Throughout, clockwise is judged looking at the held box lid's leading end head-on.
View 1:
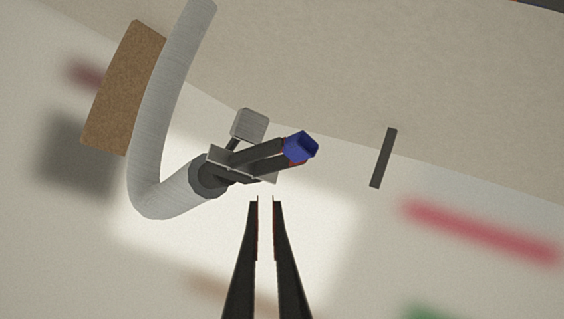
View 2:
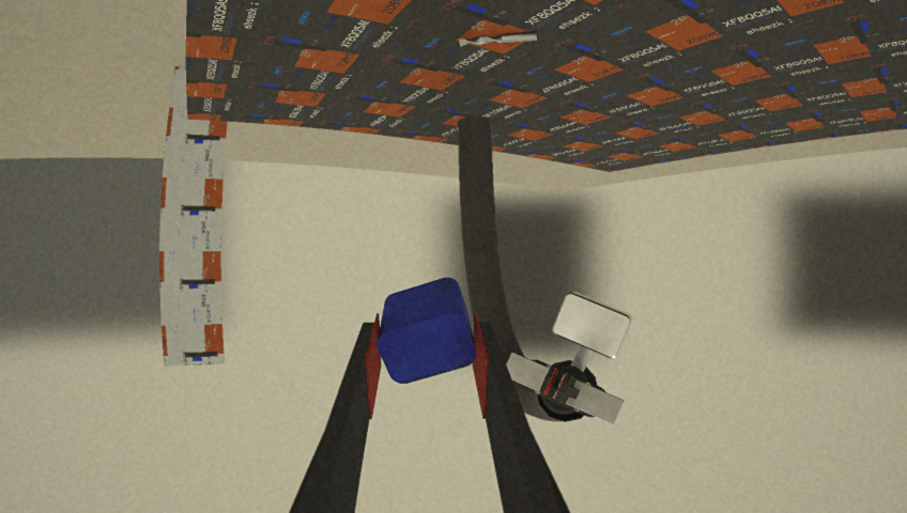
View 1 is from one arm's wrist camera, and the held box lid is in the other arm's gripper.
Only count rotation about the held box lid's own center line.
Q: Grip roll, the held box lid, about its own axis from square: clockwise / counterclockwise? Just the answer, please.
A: clockwise

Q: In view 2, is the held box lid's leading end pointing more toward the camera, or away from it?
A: away
